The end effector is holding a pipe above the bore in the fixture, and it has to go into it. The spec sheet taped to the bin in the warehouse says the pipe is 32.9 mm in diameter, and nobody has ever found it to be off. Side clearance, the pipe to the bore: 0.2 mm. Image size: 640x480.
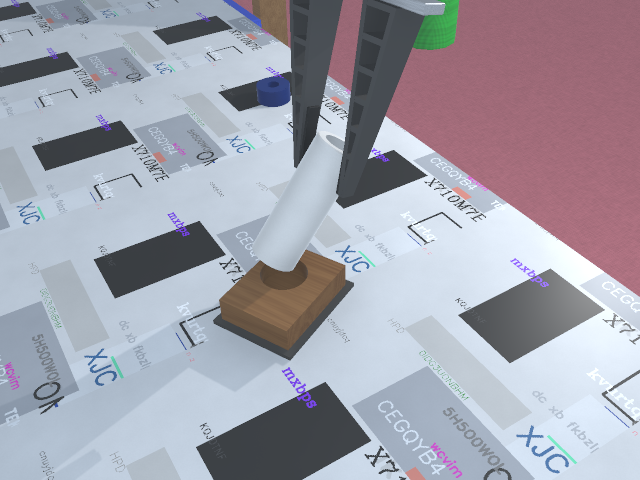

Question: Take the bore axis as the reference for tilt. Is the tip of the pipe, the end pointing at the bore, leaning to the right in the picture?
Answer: No
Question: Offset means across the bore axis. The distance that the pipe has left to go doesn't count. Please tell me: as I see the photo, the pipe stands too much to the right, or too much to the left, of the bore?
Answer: Too much to the left
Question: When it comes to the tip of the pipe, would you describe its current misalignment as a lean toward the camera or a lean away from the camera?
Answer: Toward
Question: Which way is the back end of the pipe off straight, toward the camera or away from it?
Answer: Away from the camera, by 10°.
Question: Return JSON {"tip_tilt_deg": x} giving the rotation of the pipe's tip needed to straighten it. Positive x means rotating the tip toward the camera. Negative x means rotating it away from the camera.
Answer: {"tip_tilt_deg": -10}
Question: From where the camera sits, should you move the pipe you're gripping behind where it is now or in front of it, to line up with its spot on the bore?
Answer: In front
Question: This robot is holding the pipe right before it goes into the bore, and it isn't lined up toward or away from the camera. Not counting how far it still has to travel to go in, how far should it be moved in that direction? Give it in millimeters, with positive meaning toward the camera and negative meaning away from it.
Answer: +7 mm
